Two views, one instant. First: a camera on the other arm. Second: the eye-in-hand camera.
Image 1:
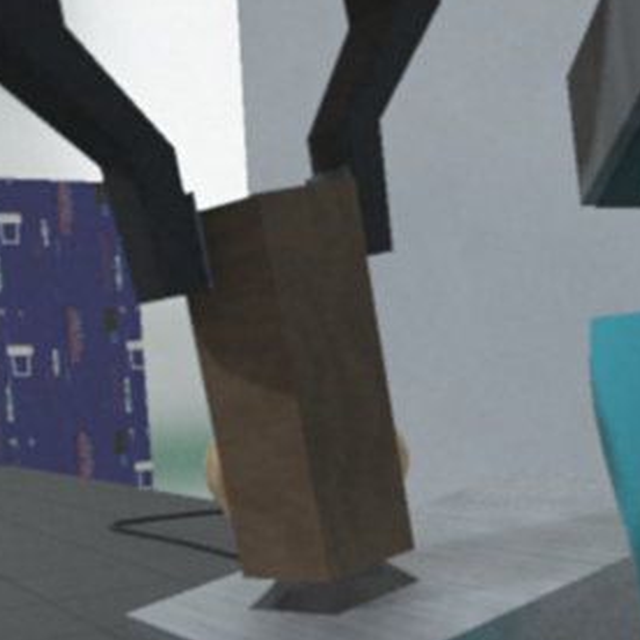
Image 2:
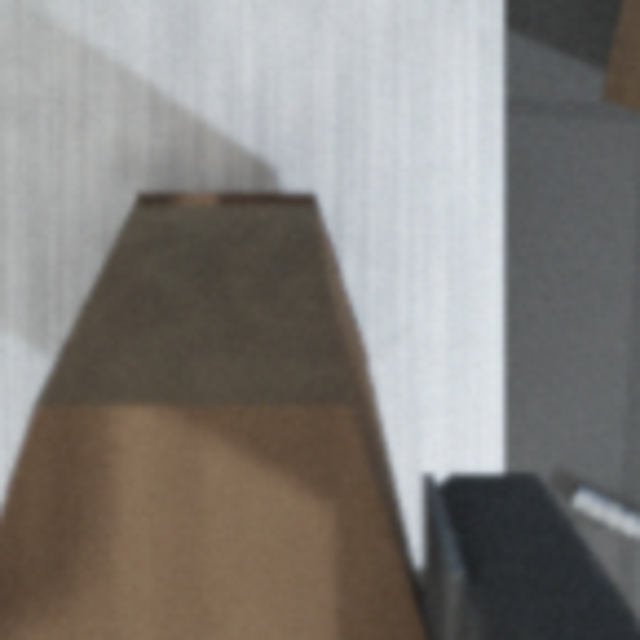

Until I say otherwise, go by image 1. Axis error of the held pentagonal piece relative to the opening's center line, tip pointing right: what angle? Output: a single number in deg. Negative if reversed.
0
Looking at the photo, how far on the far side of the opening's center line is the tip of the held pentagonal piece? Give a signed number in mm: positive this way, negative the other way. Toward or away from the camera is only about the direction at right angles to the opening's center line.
0
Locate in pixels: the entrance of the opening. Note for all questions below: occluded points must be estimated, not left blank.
(332, 586)
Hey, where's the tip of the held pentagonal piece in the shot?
(327, 556)
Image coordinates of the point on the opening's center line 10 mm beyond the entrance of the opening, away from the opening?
(323, 537)
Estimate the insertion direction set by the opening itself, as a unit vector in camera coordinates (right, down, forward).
[0.20, 0.95, 0.23]
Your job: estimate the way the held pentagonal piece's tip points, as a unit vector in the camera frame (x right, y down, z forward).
[0.20, 0.95, 0.23]
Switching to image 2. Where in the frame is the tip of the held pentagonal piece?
(224, 330)
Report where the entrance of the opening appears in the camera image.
(226, 315)
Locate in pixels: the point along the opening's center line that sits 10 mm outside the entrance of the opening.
(223, 340)
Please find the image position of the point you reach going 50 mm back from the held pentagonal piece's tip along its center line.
(203, 517)
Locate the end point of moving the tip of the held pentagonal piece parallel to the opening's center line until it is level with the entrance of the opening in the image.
(226, 315)
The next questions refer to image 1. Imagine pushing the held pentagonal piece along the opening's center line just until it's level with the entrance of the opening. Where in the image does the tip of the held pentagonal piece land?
(332, 586)
